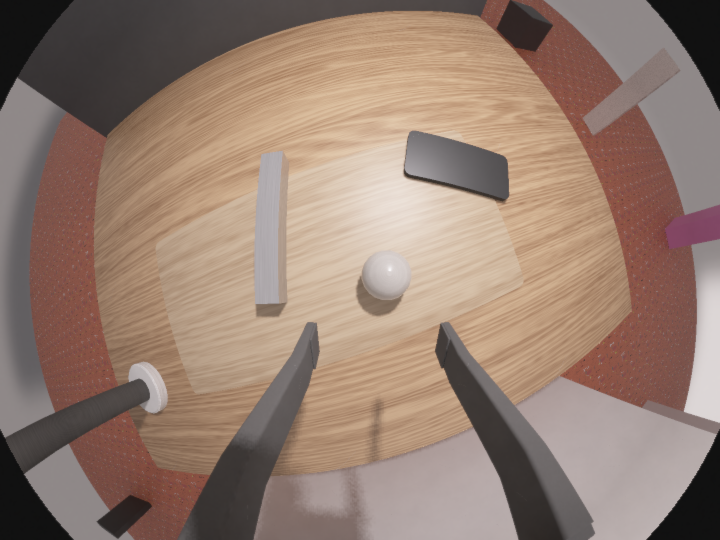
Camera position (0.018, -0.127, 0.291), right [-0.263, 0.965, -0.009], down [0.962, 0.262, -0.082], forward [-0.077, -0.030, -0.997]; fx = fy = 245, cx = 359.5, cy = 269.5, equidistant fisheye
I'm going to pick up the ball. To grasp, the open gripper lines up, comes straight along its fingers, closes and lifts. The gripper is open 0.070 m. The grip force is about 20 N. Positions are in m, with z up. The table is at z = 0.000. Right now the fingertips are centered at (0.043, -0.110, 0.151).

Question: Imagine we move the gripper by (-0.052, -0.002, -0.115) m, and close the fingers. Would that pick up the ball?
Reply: Yes.
